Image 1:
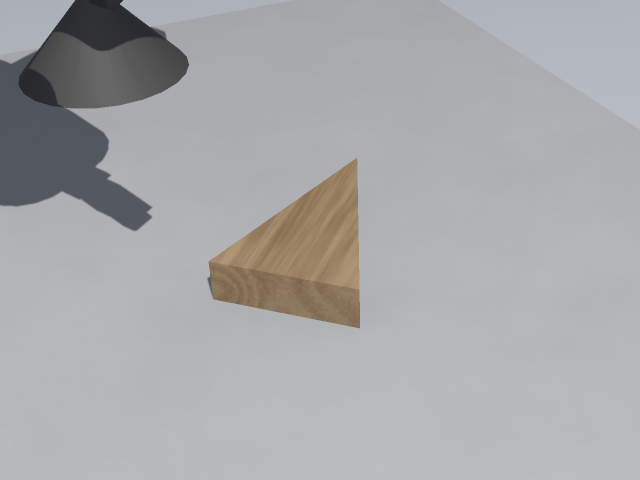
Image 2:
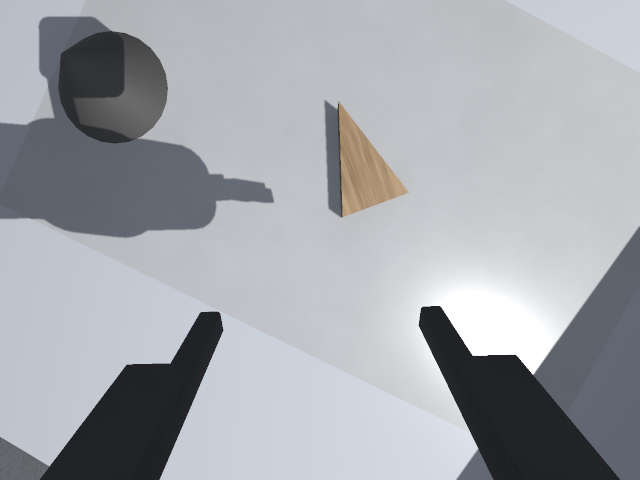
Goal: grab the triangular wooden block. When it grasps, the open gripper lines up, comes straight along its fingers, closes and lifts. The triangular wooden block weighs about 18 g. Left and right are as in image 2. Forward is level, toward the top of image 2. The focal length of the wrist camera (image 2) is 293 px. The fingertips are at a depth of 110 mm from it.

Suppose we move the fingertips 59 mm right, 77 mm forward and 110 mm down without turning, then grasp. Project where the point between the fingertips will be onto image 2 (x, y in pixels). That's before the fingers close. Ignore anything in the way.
(399, 166)

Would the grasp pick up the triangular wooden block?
No.

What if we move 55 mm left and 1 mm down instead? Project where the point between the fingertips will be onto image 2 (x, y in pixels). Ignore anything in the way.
(175, 315)

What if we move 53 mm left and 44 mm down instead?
(218, 290)

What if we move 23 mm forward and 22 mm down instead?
(320, 249)

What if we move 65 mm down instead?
(319, 281)
